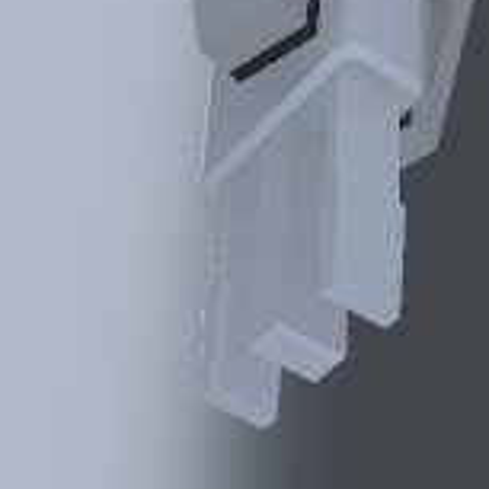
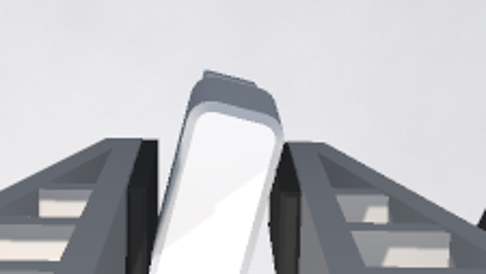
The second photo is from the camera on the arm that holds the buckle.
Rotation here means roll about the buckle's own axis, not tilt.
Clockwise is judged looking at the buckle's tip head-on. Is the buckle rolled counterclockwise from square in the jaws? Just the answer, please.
Yes

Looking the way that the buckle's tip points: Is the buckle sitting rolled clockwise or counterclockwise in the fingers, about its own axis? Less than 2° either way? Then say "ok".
Clockwise
